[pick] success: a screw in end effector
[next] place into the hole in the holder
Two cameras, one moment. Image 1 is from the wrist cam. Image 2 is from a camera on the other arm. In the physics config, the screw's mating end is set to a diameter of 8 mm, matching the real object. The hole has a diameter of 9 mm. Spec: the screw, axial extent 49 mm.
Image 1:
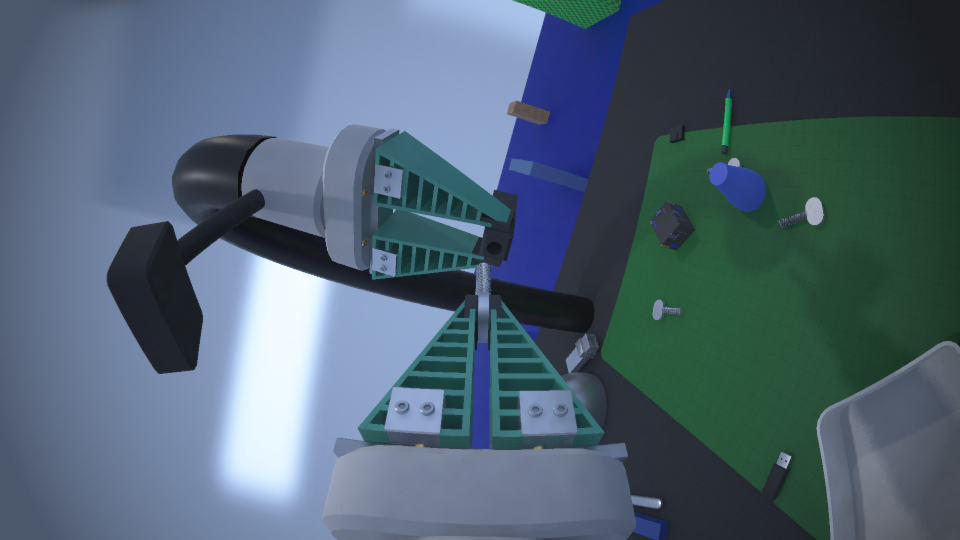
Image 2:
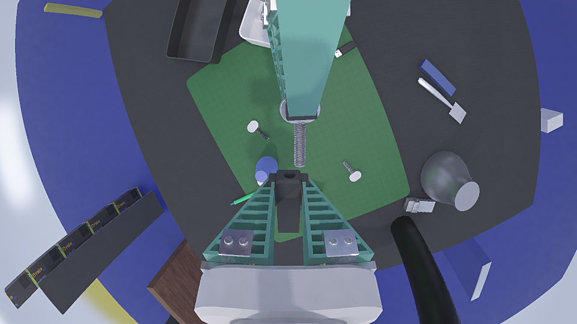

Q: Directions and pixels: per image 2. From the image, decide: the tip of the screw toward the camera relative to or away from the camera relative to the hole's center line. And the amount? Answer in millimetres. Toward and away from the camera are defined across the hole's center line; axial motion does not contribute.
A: 3.3 mm toward
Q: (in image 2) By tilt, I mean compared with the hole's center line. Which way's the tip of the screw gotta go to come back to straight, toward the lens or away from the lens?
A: Away
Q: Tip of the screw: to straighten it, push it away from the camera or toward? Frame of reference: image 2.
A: Away
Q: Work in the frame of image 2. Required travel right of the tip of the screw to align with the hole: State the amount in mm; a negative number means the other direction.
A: -7.0
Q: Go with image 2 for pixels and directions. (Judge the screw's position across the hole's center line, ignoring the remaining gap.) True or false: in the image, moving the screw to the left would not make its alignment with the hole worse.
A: True
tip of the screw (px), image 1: [483, 268]
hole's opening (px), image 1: [494, 248]
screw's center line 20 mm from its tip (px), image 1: [483, 291]
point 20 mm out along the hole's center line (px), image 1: [490, 269]
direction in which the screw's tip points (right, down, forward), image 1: [0.02, -0.59, 0.81]
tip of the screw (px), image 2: [299, 164]
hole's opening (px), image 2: [289, 174]
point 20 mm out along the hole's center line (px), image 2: [289, 151]
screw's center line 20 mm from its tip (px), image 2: [300, 137]
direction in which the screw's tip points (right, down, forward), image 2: [0.01, 0.90, 0.43]
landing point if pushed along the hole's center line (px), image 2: [299, 177]
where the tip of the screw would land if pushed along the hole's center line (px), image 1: [486, 257]
